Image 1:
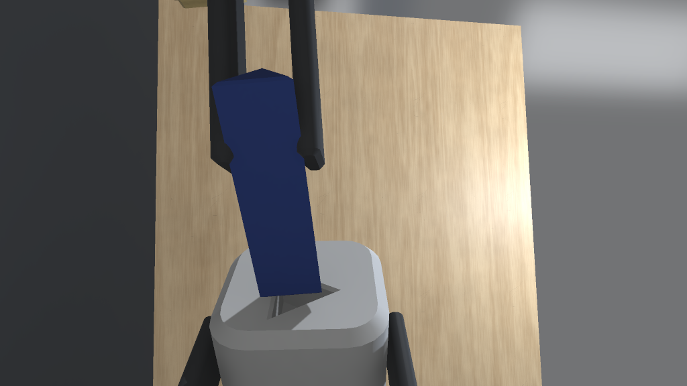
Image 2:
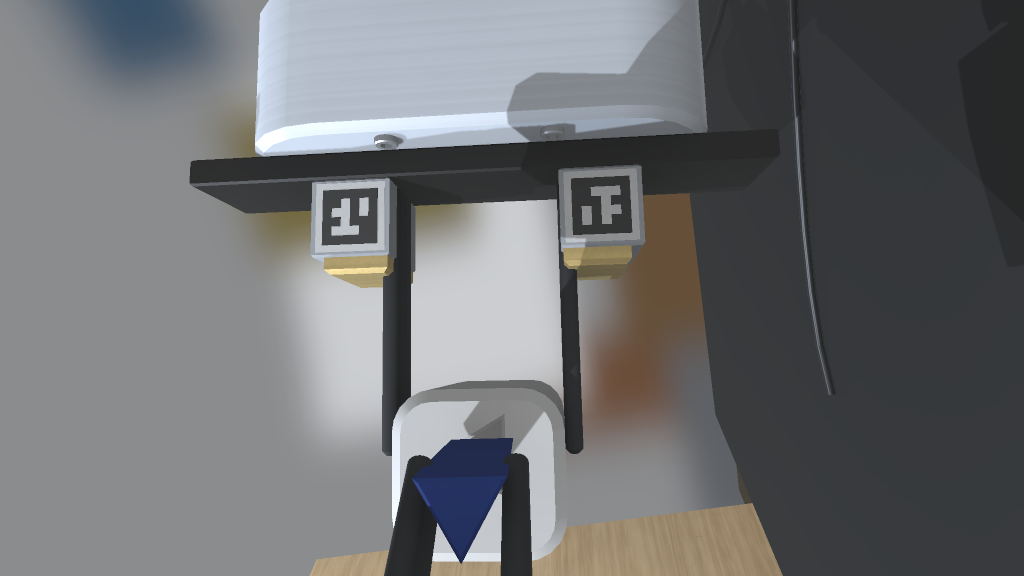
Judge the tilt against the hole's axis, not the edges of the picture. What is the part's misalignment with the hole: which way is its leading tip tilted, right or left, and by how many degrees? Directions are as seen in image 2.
Left, 4 degrees

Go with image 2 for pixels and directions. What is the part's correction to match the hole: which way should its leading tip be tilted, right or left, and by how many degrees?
Right, 4 degrees

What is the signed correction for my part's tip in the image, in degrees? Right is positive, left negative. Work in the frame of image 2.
4°

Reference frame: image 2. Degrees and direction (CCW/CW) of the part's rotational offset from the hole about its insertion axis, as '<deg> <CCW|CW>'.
30 CW

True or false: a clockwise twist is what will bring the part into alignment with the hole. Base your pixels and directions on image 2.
False

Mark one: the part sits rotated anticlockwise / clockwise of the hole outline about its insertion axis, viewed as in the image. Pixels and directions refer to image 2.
clockwise
